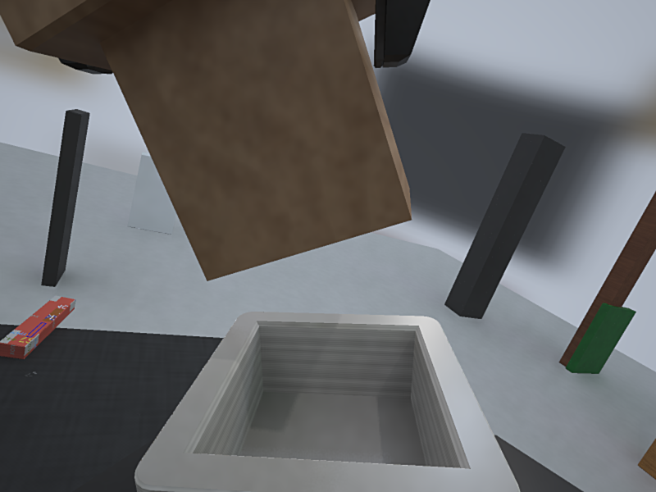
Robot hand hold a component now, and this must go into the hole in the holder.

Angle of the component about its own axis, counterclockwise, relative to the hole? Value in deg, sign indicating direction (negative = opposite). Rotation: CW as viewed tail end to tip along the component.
-8
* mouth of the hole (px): (331, 372)

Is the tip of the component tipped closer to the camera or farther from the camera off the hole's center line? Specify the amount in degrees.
3 degrees closer

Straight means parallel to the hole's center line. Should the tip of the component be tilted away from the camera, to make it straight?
Yes
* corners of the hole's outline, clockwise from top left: (259, 322), (415, 327), (461, 462), (192, 447)
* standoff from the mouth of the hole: 26.4 mm
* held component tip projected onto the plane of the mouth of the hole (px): (325, 330)

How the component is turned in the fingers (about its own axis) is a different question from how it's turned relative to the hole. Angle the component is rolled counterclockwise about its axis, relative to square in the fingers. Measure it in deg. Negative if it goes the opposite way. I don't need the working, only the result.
-7
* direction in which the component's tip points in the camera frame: [0.34, 0.92, 0.20]
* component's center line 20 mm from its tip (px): (293, 141)
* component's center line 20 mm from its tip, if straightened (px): (323, 135)
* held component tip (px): (324, 227)

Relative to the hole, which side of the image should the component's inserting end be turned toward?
Left

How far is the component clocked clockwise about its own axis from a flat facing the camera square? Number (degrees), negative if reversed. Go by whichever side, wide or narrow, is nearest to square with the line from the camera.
16

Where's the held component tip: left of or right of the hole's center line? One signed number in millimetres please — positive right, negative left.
-1.3
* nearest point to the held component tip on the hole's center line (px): (331, 247)

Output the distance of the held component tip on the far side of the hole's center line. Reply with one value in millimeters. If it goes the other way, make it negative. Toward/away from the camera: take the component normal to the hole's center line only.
17.0

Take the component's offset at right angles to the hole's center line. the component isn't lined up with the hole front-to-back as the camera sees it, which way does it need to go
forward, toward the camera
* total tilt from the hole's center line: 20 degrees
